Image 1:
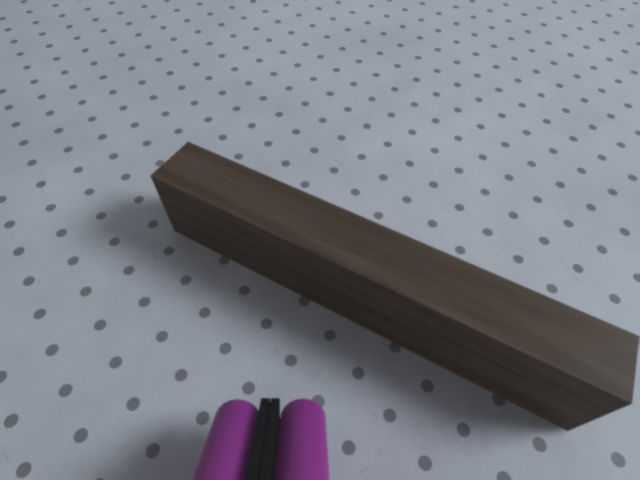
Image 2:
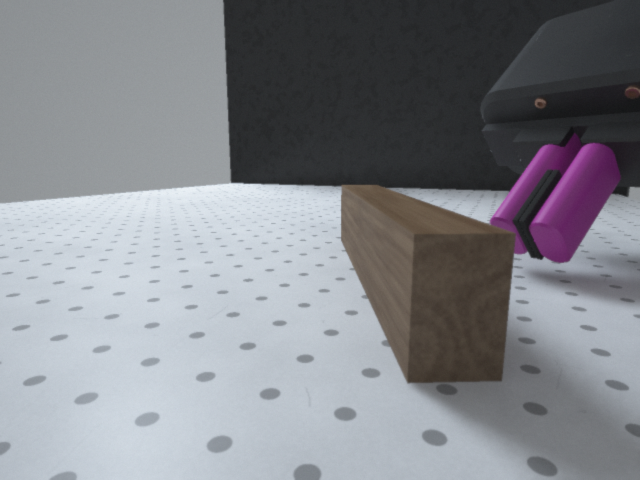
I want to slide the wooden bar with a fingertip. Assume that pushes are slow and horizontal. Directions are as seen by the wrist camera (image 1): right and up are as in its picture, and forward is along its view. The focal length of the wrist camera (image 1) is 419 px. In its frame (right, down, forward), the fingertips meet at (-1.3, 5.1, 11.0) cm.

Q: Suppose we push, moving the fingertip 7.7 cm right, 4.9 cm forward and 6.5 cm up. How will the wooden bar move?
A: It slides, and turns counterclockwise by about 45° (seen from above).
